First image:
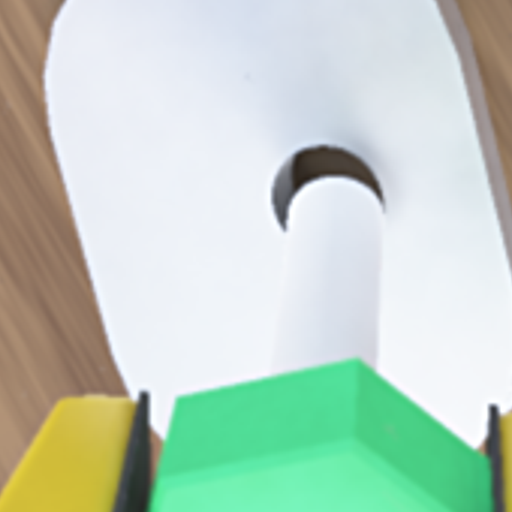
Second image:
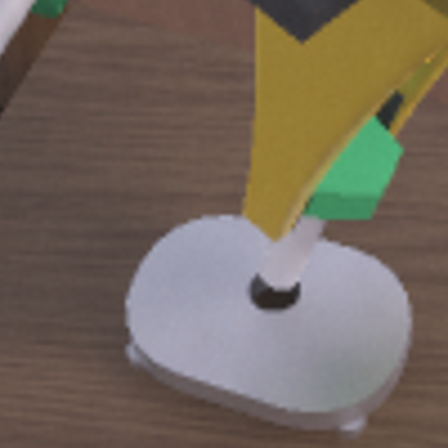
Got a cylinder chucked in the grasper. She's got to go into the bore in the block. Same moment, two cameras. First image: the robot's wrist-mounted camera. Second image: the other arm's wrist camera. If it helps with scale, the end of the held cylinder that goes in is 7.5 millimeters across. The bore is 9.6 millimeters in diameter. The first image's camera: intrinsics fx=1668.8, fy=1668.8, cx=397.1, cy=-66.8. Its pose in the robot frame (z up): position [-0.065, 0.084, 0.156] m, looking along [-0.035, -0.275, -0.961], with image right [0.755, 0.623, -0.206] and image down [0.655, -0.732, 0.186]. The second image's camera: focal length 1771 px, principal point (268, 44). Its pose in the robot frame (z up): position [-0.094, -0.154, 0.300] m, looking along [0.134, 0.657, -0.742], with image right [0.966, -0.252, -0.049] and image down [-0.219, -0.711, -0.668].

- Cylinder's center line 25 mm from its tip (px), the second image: (317, 190)
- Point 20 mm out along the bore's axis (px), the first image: (257, 297)
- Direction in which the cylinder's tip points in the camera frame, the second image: [-0.26, 0.65, 0.71]
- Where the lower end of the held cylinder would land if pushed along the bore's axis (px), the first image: (347, 201)
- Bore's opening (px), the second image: (274, 290)
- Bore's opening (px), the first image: (327, 200)
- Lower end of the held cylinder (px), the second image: (278, 272)
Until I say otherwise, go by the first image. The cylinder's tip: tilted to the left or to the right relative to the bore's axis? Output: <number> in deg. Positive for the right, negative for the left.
-11
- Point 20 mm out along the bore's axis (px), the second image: (269, 225)
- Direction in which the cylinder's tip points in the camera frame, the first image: [0.01, -0.42, 0.91]
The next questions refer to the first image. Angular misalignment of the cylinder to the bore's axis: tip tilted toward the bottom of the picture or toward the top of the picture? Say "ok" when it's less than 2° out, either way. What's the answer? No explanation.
Up
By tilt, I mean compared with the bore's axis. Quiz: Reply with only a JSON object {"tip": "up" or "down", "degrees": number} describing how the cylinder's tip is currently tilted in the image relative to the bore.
{"tip": "up", "degrees": 14}
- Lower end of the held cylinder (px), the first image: (336, 217)
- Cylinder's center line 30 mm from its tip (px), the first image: (314, 491)
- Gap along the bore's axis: 3.7 mm
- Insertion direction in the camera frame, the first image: [0.21, -0.19, 0.96]
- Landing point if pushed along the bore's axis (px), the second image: (279, 283)
